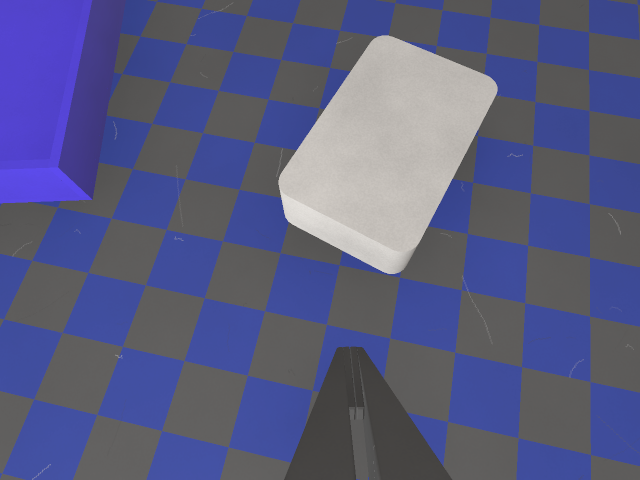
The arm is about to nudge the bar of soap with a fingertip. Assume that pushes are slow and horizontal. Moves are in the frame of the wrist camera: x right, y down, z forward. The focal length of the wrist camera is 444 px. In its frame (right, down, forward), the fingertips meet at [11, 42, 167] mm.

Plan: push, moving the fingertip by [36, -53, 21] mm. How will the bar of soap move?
It slides, and turns counterclockwise by about 15° (seen from above).

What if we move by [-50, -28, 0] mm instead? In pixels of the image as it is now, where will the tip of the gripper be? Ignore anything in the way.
[218, 277]
